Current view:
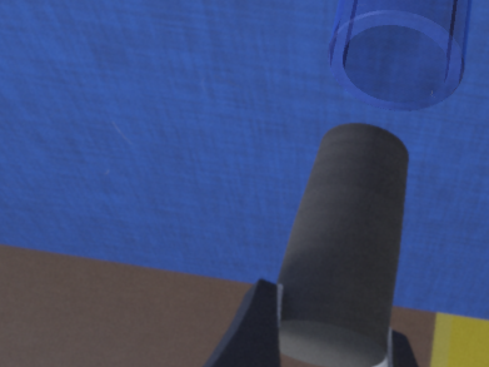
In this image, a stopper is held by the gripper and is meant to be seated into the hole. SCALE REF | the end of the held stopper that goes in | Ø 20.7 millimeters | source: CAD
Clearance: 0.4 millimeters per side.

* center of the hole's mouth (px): (395, 66)
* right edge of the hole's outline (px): (447, 75)
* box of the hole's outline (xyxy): [342, 25, 448, 102]
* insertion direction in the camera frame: [0.15, -0.92, 0.37]
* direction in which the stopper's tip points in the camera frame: [0.18, -0.90, 0.39]
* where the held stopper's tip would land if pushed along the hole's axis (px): (377, 82)
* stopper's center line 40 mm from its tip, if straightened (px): (331, 340)
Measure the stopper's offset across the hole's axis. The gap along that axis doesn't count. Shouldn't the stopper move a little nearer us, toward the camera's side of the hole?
Yes
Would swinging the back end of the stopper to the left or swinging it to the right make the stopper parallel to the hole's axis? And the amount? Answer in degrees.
right, 2°
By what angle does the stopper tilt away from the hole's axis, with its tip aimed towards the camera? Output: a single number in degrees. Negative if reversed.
-1
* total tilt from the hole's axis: 2°
